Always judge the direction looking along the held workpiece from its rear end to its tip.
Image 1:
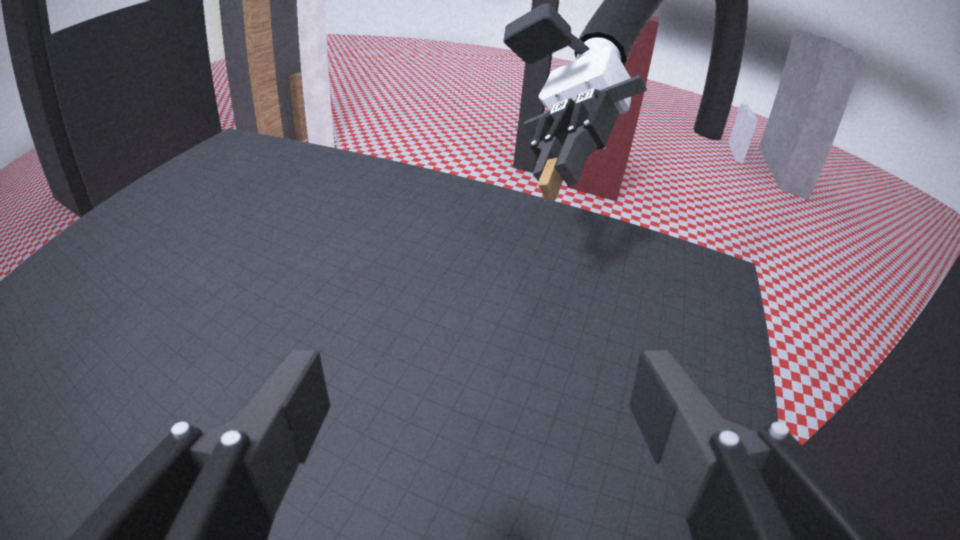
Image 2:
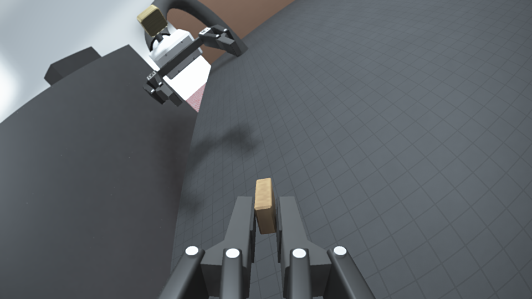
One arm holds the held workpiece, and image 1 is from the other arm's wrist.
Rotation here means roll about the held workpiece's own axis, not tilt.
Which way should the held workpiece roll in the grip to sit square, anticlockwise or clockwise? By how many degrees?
10.2° clockwise

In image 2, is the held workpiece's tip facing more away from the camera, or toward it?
Away
